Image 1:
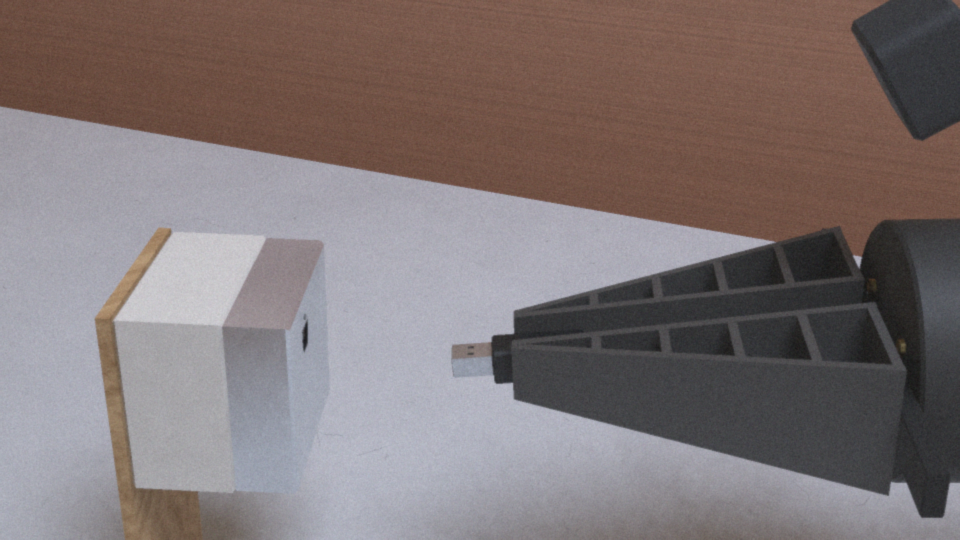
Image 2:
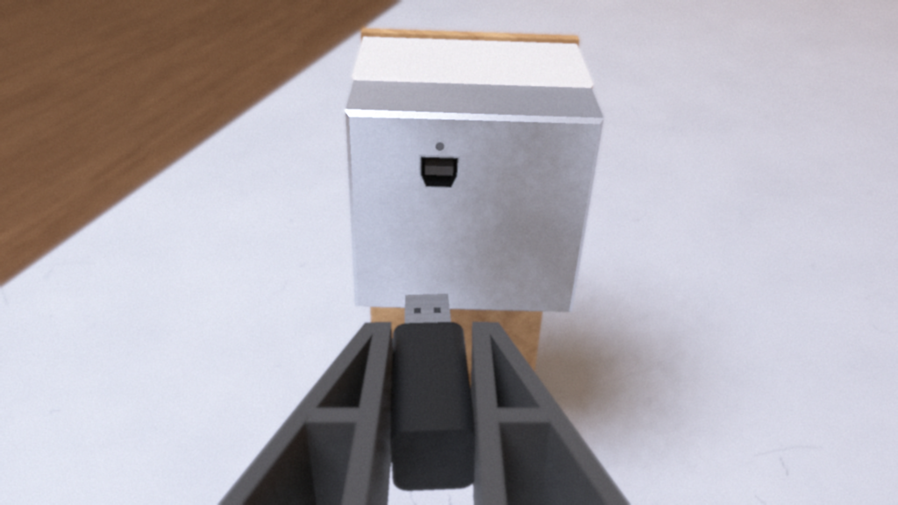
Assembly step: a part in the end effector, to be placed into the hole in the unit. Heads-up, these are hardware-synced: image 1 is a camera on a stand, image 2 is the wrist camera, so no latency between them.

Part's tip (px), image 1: [452, 362]
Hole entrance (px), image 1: [305, 336]
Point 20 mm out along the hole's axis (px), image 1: [372, 339]
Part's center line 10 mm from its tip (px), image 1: [486, 360]
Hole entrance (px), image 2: [439, 172]
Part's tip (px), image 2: [426, 310]
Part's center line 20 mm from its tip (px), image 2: [429, 377]
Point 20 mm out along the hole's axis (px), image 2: [437, 217]
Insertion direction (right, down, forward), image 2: [0.00, -0.57, 0.82]
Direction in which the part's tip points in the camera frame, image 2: [-0.05, -0.48, 0.88]
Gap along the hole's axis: 44.0 mm
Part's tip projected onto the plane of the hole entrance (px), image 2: [431, 192]
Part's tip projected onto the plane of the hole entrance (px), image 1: [305, 355]
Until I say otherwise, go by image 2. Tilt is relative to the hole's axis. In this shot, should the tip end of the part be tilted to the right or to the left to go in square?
It should be tilted to the right.
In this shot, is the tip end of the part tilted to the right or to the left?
It's tilted to the left.
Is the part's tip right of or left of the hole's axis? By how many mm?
1.5 mm left
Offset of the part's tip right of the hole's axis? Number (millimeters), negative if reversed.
-1.5
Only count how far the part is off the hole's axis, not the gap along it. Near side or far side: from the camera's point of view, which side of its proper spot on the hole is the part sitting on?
Far side
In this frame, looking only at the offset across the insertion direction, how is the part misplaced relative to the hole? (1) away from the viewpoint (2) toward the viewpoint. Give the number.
1
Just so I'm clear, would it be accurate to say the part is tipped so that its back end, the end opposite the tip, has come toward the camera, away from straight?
Yes
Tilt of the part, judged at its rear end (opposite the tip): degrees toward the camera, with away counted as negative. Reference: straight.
6°
